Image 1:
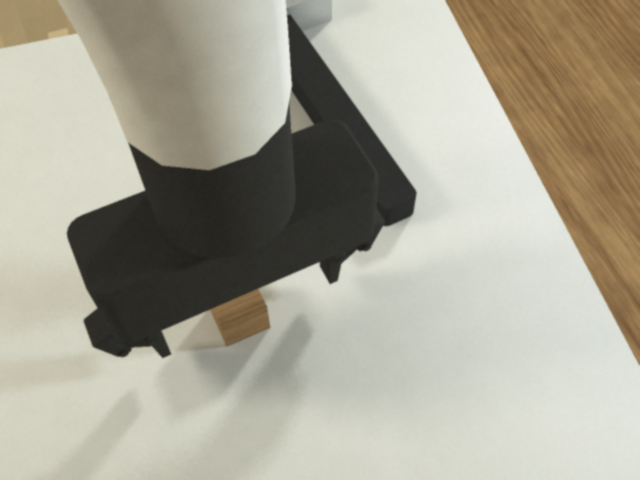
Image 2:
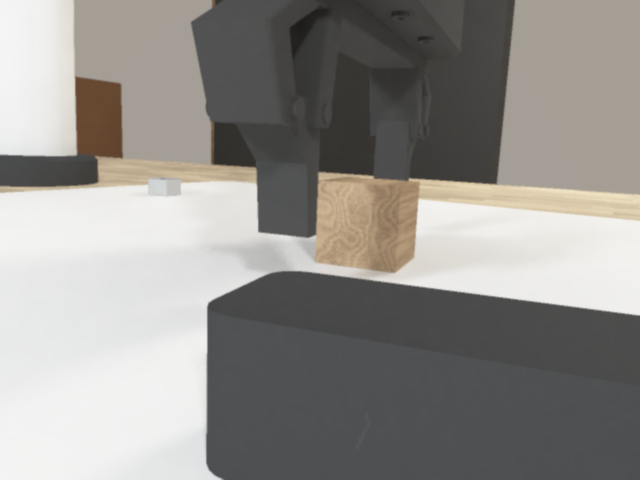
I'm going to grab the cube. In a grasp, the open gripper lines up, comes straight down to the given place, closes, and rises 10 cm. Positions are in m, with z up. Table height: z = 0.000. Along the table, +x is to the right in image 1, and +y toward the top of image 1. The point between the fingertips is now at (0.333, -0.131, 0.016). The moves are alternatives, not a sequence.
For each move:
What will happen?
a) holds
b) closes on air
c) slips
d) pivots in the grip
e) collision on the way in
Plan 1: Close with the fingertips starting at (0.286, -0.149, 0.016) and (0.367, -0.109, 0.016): a
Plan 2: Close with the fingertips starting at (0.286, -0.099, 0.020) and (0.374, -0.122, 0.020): c
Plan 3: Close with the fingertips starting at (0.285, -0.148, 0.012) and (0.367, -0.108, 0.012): a
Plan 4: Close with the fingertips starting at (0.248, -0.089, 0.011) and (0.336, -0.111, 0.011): e
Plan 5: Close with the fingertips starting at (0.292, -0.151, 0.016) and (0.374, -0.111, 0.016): a
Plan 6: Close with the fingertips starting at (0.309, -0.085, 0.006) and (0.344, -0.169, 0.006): a
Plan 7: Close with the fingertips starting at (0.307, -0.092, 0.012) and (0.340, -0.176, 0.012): a
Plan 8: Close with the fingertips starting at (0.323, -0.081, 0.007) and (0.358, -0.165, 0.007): a
